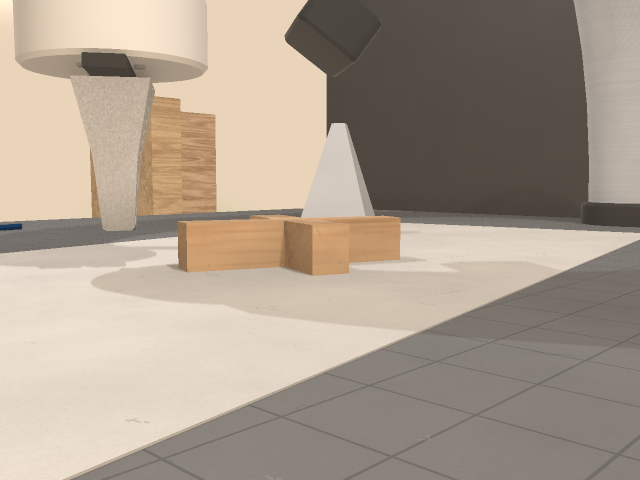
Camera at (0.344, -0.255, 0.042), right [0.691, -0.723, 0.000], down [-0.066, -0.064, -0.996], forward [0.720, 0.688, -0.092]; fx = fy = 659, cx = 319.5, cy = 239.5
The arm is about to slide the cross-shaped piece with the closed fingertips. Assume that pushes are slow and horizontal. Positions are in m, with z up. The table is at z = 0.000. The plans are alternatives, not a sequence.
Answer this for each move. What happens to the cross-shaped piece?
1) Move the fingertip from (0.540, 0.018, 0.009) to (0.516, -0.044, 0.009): It slides, and turns counterclockwise by about 50° (seen from above).
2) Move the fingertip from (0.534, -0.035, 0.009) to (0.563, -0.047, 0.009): It slides, and turns counterclockwise by about 25° (seen from above).
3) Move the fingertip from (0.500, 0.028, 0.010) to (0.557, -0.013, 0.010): It slides, and turns counterclockwise by about 5° (seen from above).
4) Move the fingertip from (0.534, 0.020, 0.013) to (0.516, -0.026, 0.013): It slides, and turns counterclockwise by about 35° (seen from above).
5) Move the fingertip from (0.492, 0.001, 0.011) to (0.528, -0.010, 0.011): It slides along with almost no turn.
